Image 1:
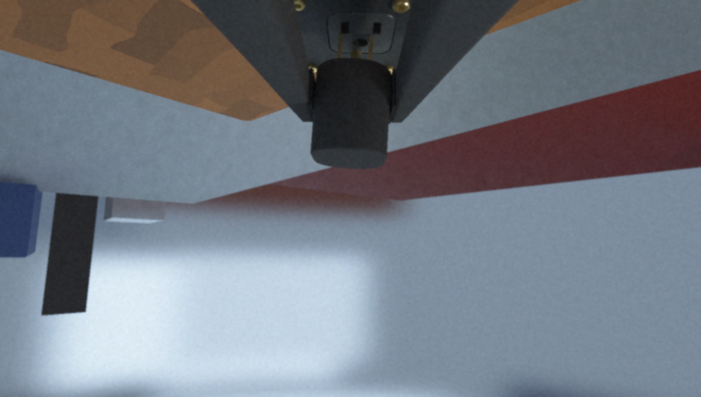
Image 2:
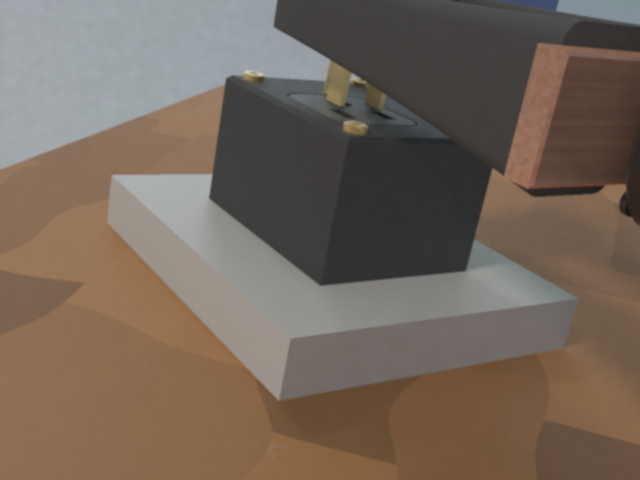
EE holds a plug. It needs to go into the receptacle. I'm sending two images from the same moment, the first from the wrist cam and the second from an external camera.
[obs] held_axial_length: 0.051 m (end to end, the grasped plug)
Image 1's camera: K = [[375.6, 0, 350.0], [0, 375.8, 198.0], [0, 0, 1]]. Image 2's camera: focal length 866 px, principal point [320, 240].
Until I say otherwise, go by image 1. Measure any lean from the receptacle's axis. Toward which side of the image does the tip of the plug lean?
Right
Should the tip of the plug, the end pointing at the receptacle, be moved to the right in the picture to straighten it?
No
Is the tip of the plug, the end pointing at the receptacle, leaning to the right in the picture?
Yes
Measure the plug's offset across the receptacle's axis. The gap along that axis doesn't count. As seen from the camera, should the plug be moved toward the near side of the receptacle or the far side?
near
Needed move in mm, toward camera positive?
6.6 mm
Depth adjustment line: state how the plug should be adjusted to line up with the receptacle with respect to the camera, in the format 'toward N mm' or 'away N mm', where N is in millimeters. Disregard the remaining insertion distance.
toward 6.6 mm
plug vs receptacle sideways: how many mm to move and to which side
1.9 mm, right
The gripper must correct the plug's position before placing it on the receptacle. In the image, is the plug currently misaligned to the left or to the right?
To the left
